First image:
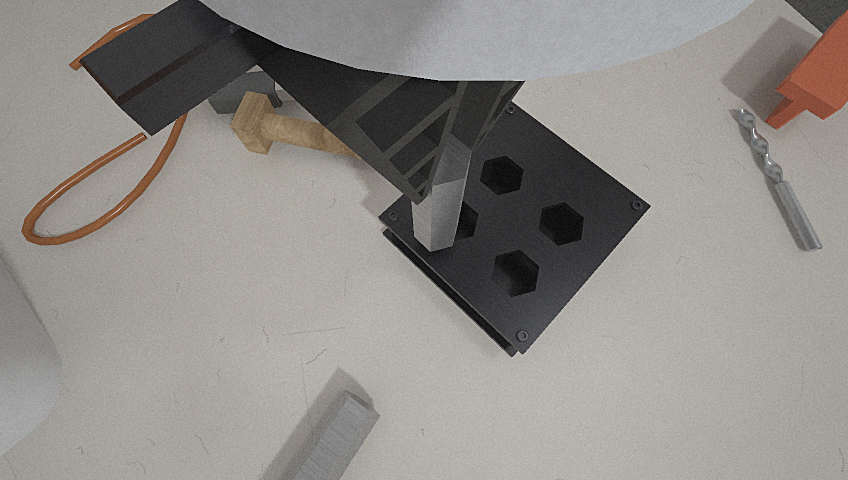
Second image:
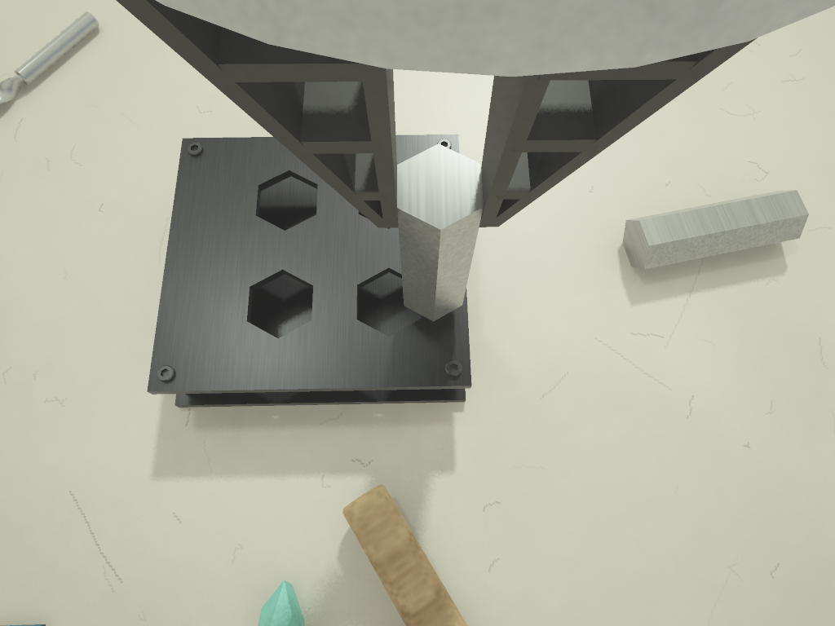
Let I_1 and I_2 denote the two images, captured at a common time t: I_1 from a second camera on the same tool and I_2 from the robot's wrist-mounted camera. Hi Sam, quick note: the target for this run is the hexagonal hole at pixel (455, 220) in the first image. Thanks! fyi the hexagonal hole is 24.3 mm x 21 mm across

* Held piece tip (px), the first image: (436, 231)
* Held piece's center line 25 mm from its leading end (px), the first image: (437, 207)
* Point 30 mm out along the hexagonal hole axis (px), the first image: (461, 192)
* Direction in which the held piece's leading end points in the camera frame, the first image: [0.01, 0.36, 0.93]
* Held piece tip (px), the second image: (432, 289)
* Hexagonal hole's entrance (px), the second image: (388, 301)
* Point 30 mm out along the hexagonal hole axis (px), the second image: (384, 263)
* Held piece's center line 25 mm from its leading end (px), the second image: (435, 256)
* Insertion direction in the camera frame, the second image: [0.00, 0.34, 0.94]
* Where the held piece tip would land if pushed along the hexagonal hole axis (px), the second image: (431, 301)
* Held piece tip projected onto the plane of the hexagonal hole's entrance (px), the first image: (435, 238)
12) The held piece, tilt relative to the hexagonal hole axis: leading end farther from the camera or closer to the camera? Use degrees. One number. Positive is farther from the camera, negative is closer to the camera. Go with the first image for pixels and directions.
-1
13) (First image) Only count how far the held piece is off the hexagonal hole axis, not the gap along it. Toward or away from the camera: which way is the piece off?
Toward the camera
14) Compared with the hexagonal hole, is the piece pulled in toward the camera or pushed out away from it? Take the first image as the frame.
Pulled in
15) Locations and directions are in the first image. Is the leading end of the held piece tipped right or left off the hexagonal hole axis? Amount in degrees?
1° right
